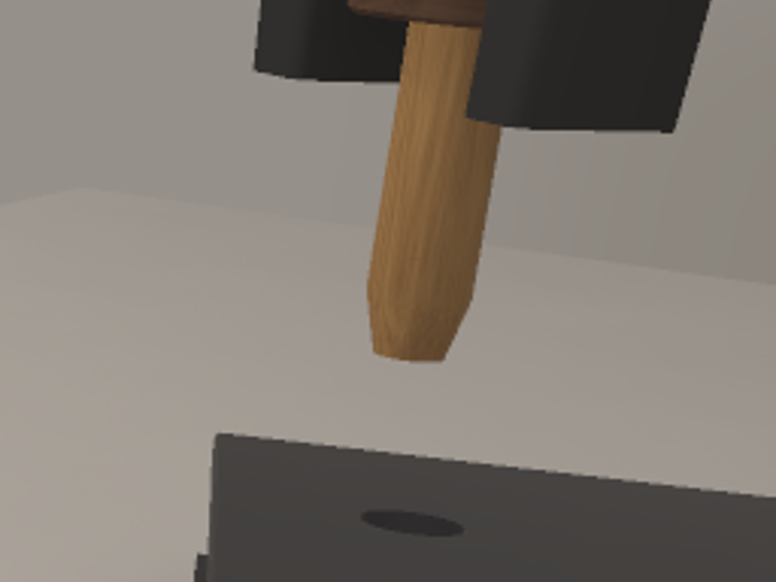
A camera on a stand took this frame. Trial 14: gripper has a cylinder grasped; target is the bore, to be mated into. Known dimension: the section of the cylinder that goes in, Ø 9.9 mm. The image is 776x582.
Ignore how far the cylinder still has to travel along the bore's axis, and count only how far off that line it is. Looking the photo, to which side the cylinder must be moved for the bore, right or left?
Right

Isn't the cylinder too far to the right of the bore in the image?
No
